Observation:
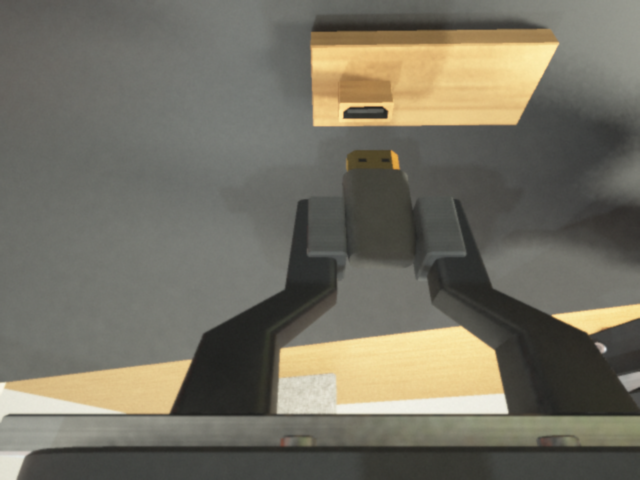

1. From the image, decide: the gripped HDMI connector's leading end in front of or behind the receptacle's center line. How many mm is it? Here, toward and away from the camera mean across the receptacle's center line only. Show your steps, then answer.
Tip at [371, 155], receptacle at [365, 112]
Gap along the axis ≈ 20.8 mm
Pushed straight in, it lands at [367, 107]
Its miss has a component of 4.9 px toward the viewer
Scale that way ≈ 2.66 px/mm
Offset = 4.9 / 2.66 = 1.8 mm
Answer: in front, 1.8 mm

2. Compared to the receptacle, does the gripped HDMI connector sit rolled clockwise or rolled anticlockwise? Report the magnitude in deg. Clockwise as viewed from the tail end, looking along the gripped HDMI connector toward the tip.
clockwise, 1 degree

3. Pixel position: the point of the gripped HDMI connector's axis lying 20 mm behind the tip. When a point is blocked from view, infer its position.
[377, 211]
